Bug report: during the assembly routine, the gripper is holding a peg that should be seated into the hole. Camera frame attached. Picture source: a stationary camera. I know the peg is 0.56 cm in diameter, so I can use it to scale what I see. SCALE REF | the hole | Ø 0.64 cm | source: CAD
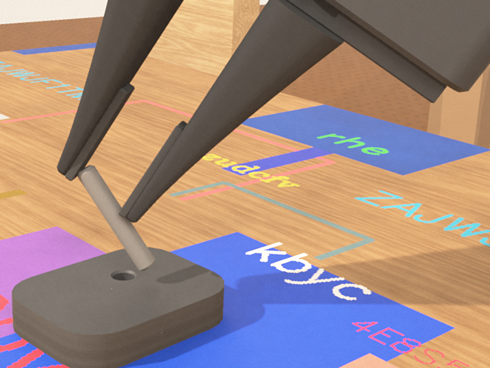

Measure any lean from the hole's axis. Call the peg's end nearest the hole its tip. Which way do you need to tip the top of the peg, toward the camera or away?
toward
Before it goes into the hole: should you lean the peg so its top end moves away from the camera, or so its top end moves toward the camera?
toward
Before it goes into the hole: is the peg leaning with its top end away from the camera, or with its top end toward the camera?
away
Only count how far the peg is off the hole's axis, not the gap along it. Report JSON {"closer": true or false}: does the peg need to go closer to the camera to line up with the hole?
{"closer": false}
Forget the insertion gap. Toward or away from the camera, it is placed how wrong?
Too much toward the camera
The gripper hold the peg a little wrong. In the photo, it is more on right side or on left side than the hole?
Right side
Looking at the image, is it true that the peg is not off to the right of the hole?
No
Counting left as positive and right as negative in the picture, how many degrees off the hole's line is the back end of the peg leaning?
33°
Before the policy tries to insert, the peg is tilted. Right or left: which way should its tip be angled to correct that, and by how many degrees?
Left, 33 degrees
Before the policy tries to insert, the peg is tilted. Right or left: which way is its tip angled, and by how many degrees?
Right, 33 degrees
